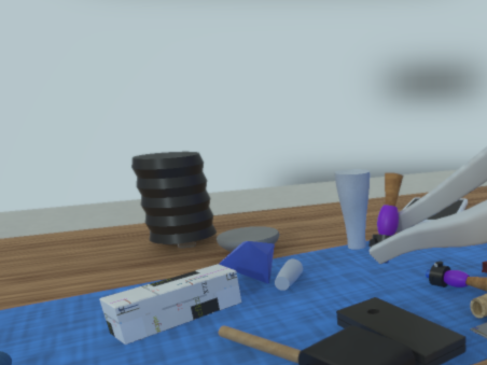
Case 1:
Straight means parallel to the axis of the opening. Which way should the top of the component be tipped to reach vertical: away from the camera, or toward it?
toward
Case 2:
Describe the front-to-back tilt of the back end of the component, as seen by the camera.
Leaning away from the camera
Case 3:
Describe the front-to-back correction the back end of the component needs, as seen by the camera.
Leaning toward the camera
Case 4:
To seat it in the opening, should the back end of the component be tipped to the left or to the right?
left
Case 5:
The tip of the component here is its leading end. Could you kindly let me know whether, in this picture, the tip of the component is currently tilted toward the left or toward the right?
The tip is tilted toward the left.
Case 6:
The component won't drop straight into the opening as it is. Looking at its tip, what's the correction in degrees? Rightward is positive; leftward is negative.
+10°
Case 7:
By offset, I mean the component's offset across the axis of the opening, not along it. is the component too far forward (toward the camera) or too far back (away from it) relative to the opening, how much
too far forward, 2.5 mm
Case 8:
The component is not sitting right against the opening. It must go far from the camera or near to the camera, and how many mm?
Far from the camera, by 2.5 mm.
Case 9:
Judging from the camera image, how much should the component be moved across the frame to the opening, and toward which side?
6.4 mm toward the left
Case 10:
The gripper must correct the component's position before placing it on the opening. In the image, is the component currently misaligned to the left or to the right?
To the right
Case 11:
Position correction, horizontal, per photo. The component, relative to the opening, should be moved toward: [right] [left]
Left
